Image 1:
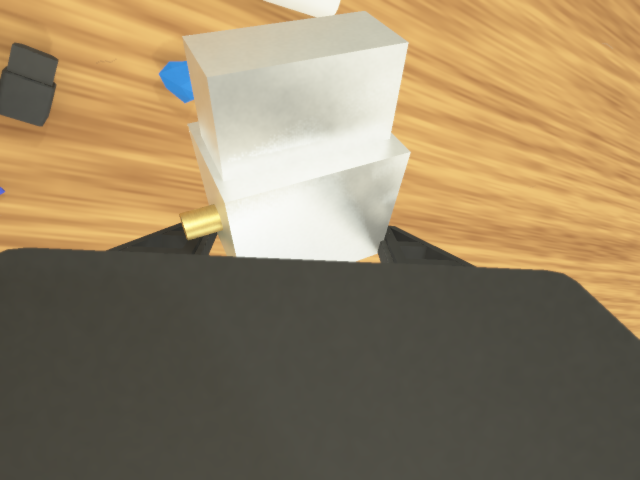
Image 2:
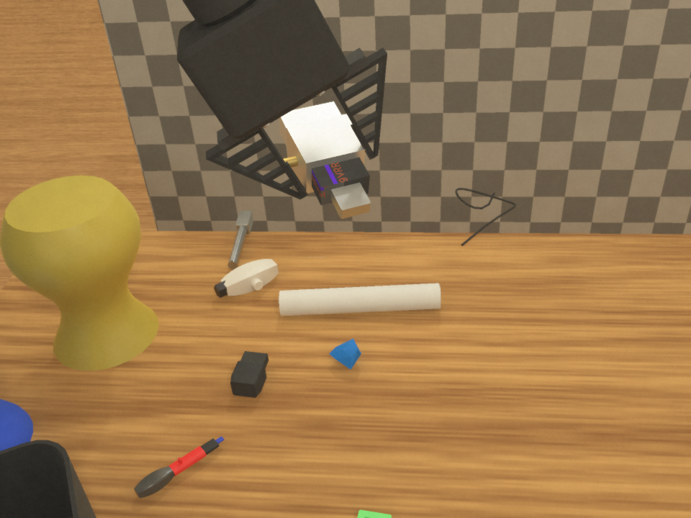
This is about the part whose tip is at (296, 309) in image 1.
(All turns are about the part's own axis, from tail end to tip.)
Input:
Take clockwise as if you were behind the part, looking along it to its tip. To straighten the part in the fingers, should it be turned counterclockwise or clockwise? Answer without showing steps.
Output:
Clockwise
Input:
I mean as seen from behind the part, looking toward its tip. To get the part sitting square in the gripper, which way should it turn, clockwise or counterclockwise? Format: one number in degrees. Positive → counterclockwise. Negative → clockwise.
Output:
-25.5
